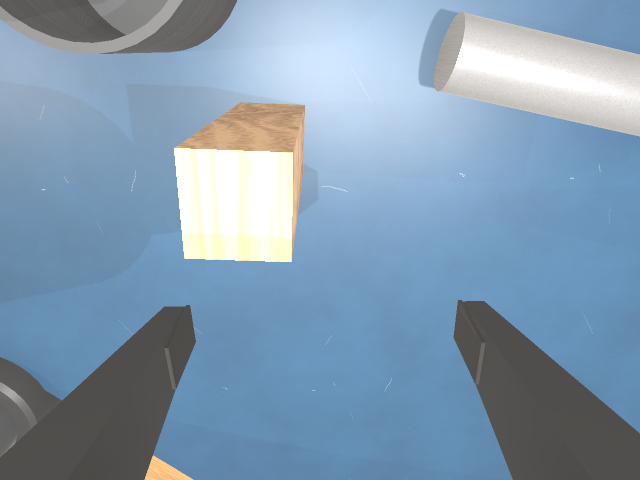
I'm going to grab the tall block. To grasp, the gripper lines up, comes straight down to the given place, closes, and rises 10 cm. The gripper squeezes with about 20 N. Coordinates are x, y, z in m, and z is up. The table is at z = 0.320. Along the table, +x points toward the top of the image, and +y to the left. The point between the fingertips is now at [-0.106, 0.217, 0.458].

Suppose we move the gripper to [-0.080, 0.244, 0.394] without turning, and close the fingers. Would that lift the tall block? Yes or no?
Yes
